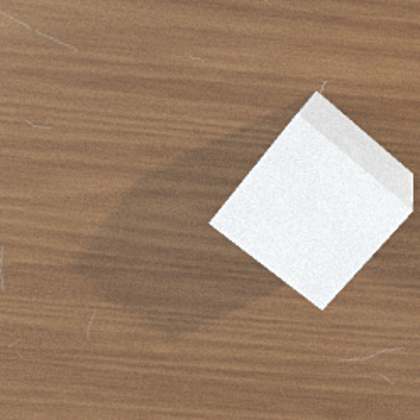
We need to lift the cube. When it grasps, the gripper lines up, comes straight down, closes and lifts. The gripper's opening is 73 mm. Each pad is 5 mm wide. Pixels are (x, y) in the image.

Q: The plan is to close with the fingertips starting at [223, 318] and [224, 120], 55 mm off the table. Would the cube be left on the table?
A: Yes
